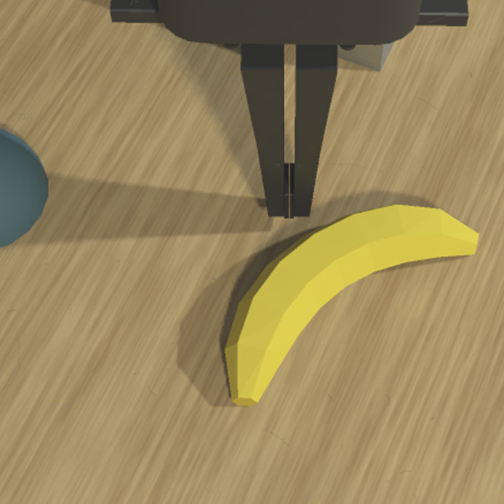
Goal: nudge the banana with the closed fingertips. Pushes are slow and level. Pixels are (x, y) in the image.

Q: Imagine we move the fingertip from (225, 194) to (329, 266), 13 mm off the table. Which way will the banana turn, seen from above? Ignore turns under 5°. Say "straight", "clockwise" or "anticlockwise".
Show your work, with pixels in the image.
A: In the image, it goes mostly right.
The center of mass is at (333, 273).
The push's line passes through the center of mass.
Pushing right, through the center of mass, slides it with almost no turn.
Answer: straight
